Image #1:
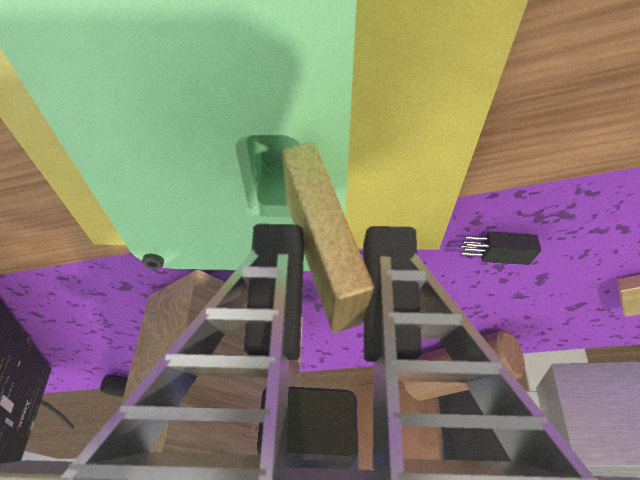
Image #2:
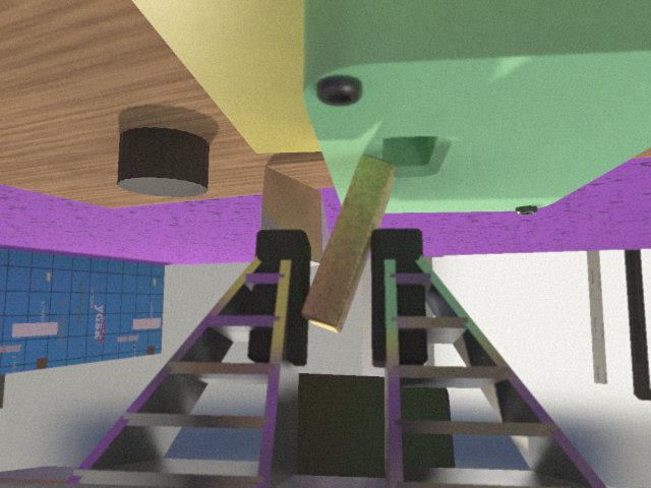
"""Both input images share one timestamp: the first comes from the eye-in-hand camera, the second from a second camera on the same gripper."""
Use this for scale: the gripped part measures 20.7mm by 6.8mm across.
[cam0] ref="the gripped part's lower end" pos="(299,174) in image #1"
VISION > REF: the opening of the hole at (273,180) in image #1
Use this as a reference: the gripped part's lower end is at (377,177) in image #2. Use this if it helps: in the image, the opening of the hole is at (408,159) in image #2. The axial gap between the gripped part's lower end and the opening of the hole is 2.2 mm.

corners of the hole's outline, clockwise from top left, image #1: (243,141), (292,142), (298,212), (257,211)
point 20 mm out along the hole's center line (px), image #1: (265,256)
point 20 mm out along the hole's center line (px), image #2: (409,260)
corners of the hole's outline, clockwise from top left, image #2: (383,141), (441,139), (428,174), (382,175)
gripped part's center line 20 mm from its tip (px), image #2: (344,266)
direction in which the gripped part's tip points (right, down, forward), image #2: [0.35, -0.92, 0.18]
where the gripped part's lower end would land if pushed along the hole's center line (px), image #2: (377,166)
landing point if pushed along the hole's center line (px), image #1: (299,166)

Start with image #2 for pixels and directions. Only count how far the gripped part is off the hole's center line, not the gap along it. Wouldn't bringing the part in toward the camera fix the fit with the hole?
Yes

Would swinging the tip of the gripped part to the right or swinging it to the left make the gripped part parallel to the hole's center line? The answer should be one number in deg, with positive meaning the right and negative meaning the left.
-20

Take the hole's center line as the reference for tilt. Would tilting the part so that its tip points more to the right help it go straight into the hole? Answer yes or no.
no

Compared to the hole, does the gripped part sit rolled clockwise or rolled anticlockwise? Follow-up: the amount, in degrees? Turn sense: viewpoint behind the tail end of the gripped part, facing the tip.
clockwise, 1 deg

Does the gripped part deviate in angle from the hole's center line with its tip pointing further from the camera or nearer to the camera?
further

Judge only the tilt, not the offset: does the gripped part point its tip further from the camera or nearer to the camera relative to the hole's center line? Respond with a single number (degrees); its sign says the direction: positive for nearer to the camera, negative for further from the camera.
-7

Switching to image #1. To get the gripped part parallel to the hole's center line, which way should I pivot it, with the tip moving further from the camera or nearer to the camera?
further

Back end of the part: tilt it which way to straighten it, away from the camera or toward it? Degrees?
Toward the camera, 4°

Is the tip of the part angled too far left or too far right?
Too far left
